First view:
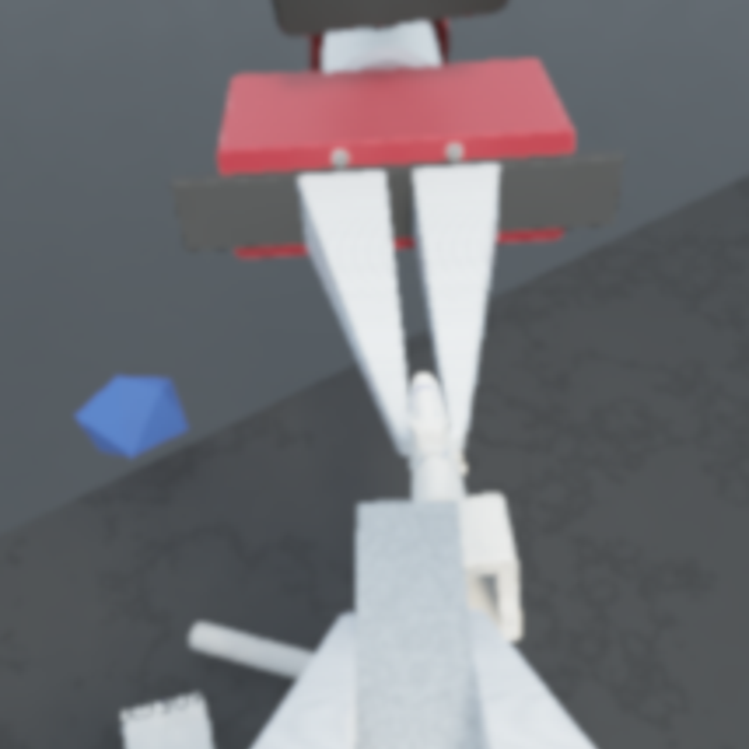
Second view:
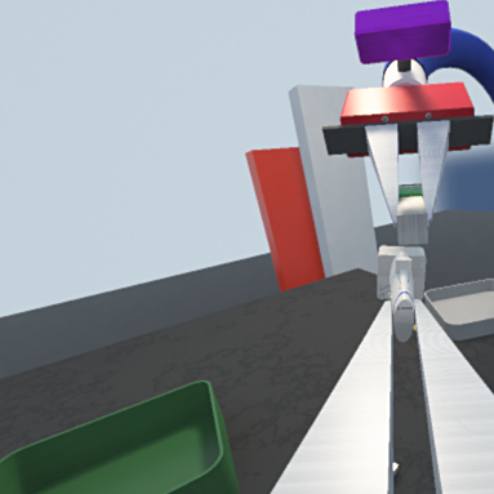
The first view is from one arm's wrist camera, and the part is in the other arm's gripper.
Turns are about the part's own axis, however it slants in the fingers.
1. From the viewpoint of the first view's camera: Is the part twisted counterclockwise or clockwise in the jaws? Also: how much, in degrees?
5.9 degrees counterclockwise
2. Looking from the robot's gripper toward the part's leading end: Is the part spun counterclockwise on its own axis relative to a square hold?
no
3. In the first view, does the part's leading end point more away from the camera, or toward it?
toward
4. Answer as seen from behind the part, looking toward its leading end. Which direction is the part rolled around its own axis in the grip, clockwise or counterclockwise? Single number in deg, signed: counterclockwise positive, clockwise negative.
-5.9
